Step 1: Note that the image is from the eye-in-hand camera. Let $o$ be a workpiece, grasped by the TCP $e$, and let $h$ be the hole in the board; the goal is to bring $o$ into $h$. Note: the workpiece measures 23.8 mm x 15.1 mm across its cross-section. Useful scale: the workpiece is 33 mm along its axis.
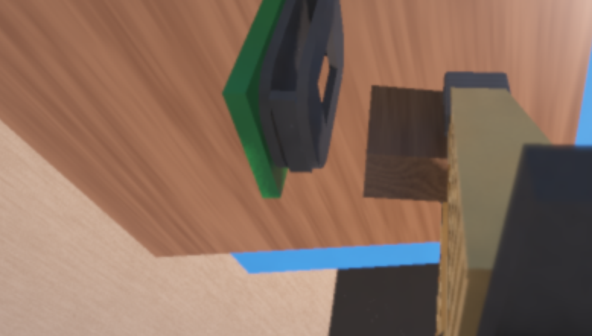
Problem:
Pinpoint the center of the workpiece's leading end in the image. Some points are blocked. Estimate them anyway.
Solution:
(367, 139)
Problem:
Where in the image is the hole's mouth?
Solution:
(328, 75)
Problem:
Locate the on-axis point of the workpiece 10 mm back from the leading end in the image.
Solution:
(407, 142)
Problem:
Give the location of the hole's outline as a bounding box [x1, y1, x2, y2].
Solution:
[318, 25, 337, 127]
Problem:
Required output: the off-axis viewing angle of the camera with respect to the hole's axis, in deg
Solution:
80
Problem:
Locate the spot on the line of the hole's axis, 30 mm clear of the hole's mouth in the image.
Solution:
(433, 77)
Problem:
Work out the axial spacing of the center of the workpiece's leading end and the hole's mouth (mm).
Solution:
13.3
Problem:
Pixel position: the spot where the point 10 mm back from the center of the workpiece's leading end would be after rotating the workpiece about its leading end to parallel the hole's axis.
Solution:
(408, 140)
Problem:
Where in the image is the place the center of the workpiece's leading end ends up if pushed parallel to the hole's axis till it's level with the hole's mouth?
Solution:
(312, 138)
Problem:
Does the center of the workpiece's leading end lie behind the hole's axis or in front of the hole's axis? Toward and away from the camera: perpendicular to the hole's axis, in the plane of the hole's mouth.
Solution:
In front
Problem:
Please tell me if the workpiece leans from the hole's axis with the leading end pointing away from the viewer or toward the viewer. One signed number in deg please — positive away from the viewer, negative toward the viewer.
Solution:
-6
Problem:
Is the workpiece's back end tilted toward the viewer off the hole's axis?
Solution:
No
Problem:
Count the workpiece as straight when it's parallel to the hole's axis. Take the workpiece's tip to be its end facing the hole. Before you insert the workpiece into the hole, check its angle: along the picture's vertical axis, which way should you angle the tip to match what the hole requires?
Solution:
Down
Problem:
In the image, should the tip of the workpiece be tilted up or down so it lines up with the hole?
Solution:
down
